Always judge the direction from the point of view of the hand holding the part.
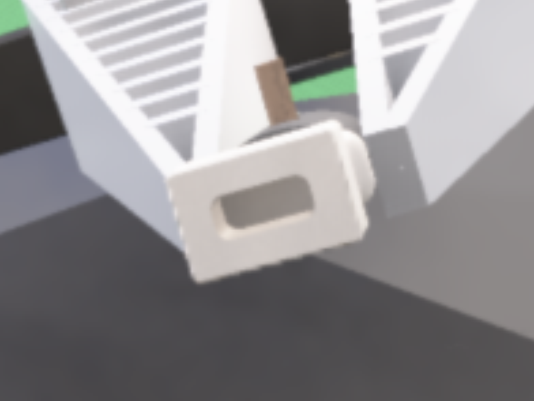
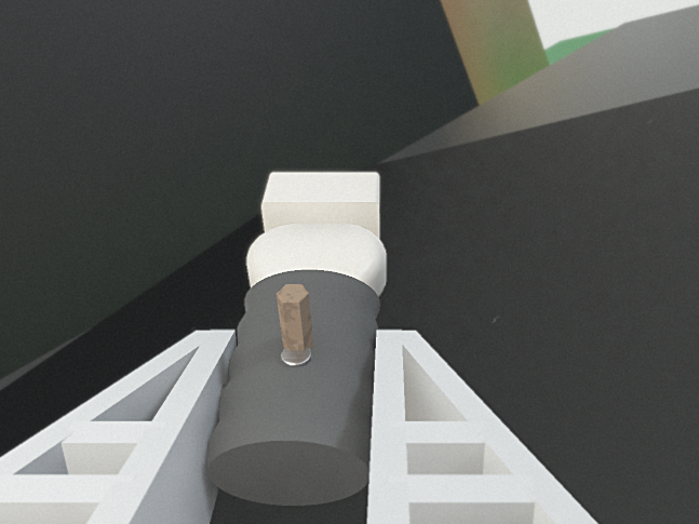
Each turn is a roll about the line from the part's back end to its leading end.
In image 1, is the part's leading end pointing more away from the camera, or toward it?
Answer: Toward

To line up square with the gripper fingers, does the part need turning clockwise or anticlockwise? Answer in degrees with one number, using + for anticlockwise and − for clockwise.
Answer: 0
